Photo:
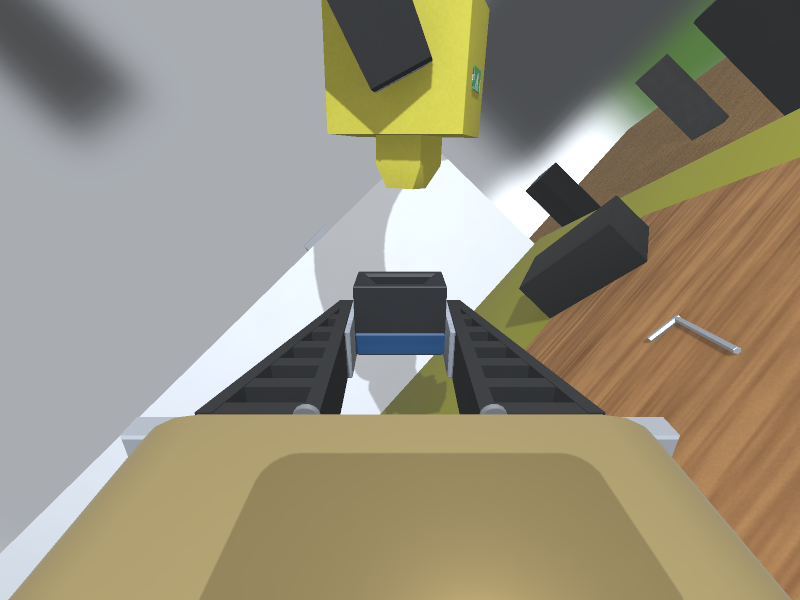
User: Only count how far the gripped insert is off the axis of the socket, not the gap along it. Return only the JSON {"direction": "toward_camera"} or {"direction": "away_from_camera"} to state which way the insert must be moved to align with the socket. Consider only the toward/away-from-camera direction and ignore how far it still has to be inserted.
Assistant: {"direction": "toward_camera"}
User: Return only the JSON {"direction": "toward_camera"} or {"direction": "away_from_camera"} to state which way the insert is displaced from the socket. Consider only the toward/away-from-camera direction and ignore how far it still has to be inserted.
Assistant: {"direction": "away_from_camera"}
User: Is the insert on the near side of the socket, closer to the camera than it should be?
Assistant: No
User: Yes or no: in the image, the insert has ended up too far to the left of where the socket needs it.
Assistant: No
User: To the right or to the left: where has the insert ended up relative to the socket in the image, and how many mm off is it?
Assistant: To the right, 0.9 mm
